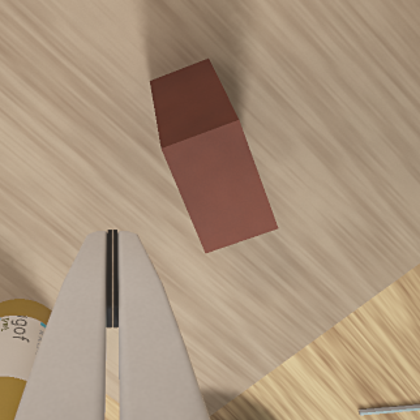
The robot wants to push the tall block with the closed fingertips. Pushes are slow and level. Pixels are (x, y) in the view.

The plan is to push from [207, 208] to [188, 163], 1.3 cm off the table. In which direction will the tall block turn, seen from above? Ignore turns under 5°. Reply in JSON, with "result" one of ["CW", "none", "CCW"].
{"result": "CW"}
